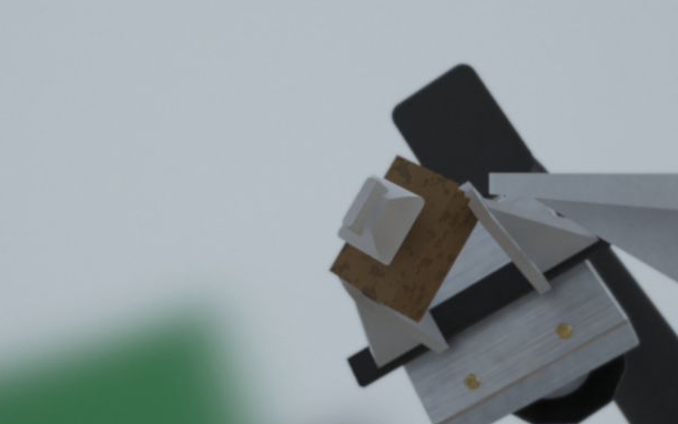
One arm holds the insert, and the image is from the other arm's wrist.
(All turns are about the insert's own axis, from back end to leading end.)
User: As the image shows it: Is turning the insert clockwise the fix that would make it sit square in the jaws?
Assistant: Yes

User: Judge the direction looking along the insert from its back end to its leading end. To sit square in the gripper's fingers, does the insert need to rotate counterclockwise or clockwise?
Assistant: Counterclockwise
